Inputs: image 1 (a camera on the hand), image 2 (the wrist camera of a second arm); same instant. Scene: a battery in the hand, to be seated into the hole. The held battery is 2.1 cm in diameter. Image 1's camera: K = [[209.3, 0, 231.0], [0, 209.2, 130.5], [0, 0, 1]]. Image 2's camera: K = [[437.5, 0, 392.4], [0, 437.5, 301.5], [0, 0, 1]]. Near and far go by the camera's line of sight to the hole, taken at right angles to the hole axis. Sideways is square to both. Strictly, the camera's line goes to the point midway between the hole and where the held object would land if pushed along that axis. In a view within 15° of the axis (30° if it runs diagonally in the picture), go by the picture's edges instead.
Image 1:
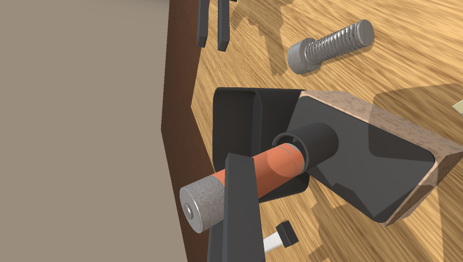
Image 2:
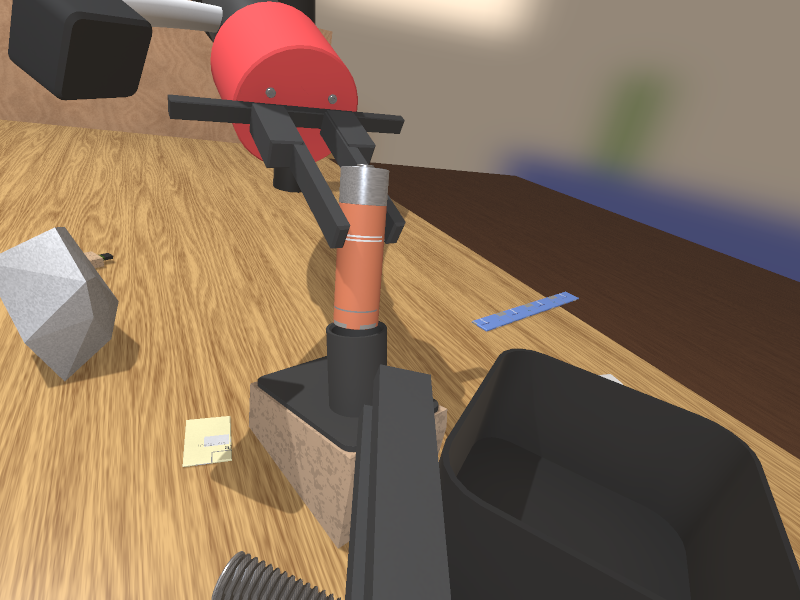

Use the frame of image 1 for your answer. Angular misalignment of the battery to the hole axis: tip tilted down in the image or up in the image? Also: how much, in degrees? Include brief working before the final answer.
Tip at (290, 158)
50 mm back along its center line: (226, 191)
If it were straight, that would be at (228, 187)
The difference has a component of 3.1 px down in the image
At about 2.11 px/mm, that's 3.1 / 2.11 = 1.5 mm
Its tail end leans asin(1.5 / 50) = 2° that way, so its tip points up in the image
Answer: up, 2 degrees
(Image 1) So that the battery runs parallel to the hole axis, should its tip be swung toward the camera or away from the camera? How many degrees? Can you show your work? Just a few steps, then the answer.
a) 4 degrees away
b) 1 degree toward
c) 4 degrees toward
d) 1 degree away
Tip at (290, 158)
50 mm back along its center line: (226, 191)
If it were straight, that would be at (228, 187)
The difference has a component of 4.2 px away from the camera
At about 1.08 px/mm, that's 4.2 / 1.08 = 3.9 mm
Its tail end leans asin(3.9 / 50) = 4° that way, so its tip points toward the camera
Answer: a
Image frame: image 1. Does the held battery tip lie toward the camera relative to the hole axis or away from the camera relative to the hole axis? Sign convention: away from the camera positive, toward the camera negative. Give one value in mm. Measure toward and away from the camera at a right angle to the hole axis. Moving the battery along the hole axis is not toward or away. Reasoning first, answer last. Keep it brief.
Image 1: tip at (290, 158), hole at (288, 154)
Image 2: tip at (355, 323), hole at (356, 327)
Let g be the gap along the axis, d the offset away from image 1's camera, and s the offset downward in image 1
s ≈ 3.1 mm
In image 1 it looks 0.3 mm out along the axis: 0.64 g + 0.77 d - 0.01 s = 0.3
In image 2 it looks 1.8 mm out along the axis: 0.95 g + 0.01 d + 0.33 s = 1.8
Solving: g = 0.8 mm, d = -0.3 mm
Answer: -0.3
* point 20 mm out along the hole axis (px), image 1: (267, 163)
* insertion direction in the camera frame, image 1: [0.77, -0.19, 0.61]
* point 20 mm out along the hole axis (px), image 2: (355, 285)
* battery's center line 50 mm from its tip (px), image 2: (362, 215)
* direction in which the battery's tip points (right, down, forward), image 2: [-0.08, 0.97, 0.23]
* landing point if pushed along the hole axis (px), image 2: (355, 325)
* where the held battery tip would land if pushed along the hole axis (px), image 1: (291, 158)
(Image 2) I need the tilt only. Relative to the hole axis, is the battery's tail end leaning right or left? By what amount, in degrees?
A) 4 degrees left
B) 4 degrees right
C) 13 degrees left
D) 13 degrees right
B
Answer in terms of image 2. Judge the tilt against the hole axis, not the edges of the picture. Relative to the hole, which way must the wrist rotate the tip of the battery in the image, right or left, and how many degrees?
Right, 4 degrees
